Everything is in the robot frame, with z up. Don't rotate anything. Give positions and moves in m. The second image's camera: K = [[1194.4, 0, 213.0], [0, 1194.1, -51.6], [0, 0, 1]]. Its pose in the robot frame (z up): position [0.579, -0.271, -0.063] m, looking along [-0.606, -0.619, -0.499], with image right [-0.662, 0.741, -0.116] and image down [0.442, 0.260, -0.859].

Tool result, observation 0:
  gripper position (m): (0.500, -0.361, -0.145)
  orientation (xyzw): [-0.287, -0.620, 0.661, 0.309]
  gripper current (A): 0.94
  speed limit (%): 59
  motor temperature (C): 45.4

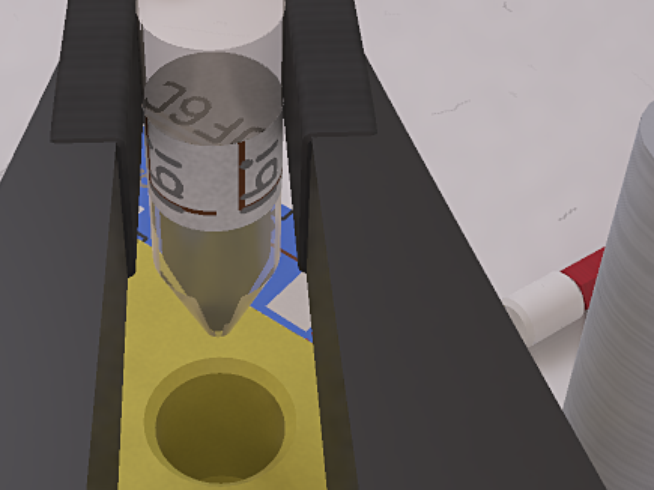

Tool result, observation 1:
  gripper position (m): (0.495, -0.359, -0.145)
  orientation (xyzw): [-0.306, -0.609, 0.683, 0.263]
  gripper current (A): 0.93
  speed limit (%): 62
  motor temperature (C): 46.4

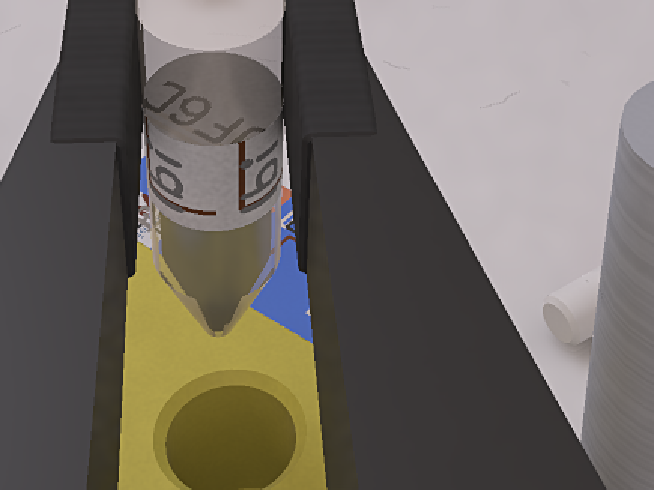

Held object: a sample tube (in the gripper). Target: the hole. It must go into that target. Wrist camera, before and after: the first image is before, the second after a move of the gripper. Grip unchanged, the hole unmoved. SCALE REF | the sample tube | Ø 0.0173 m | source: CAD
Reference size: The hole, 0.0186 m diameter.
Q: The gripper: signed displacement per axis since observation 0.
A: (-0.005, 0.002, 0.000)
